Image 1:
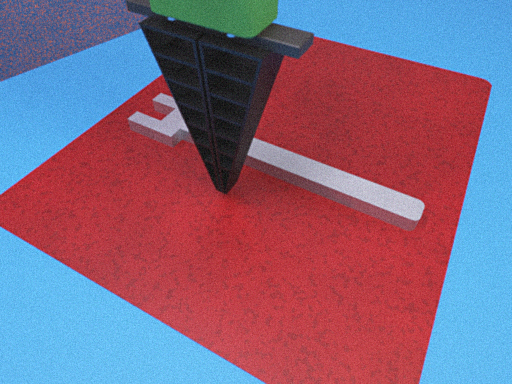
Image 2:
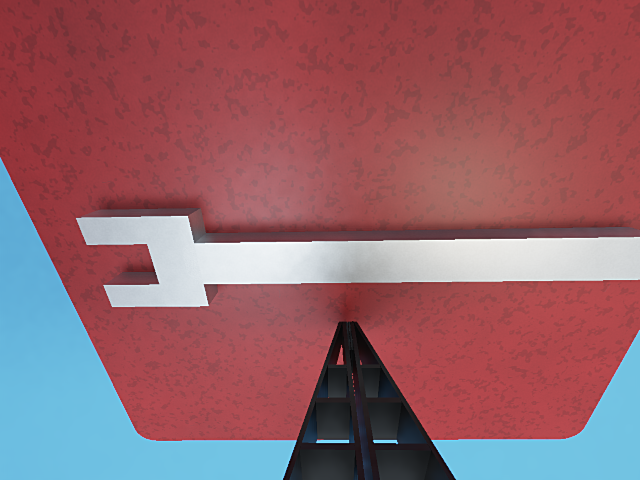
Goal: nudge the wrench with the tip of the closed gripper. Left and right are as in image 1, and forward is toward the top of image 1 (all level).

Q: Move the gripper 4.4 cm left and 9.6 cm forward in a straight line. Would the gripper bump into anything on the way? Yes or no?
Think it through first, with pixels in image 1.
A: Path of the gripper's tip: (226, 185) to (182, 106)
Height above the table: 0.8 cm to 0.8 cm
After 4.3 cm, a finger hits the wrench at (210, 140).
Answer: Yes
